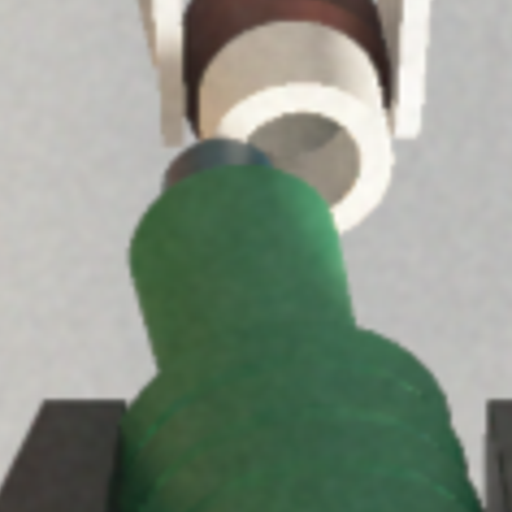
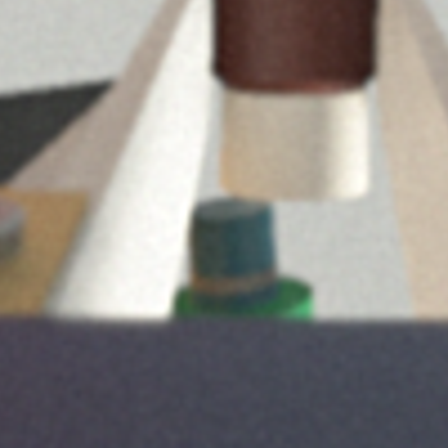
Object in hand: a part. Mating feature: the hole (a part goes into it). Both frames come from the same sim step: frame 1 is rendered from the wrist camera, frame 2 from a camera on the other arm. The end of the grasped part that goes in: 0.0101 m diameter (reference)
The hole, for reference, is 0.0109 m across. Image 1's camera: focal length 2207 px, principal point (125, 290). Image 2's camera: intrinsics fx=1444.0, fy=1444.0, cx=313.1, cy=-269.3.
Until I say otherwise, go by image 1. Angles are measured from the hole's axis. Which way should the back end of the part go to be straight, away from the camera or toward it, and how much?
Toward the camera, 2 degrees.

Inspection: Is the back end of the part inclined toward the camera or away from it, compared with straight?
The back end is inclined 2° away from the camera.

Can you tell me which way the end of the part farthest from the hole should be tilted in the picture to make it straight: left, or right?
Left

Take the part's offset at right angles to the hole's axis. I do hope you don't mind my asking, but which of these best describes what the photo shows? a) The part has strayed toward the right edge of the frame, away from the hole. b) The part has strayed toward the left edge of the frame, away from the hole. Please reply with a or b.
b
